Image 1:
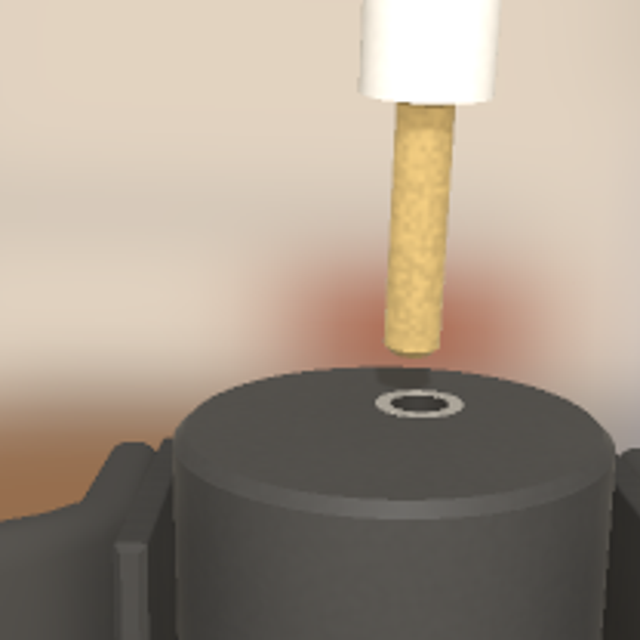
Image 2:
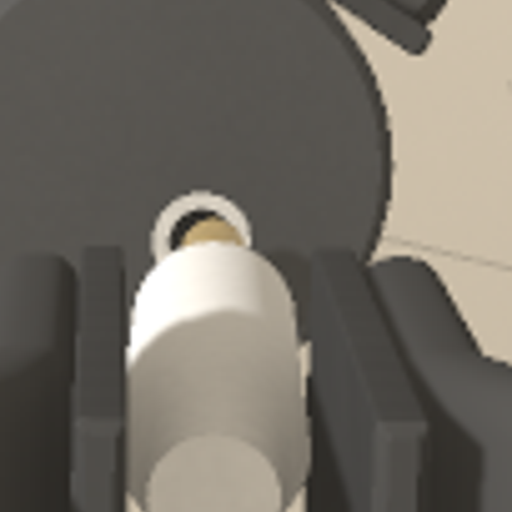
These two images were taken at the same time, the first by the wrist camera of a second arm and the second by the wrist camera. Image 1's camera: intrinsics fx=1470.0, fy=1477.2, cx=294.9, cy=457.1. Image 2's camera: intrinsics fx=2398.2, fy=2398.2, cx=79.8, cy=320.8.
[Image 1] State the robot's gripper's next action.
Move the gripped component 1 mm right. Then slide it straight in.
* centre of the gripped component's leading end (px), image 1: (411, 352)
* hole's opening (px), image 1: (419, 403)
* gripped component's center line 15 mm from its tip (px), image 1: (423, 139)
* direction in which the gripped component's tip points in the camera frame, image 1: [-0.03, 0.93, 0.37]
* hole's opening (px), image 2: (201, 240)
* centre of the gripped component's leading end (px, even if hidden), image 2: (213, 247)
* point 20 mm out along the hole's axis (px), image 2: (214, 318)
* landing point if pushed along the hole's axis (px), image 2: (211, 235)
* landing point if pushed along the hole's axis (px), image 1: (409, 402)
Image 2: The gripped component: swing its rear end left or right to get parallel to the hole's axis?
right
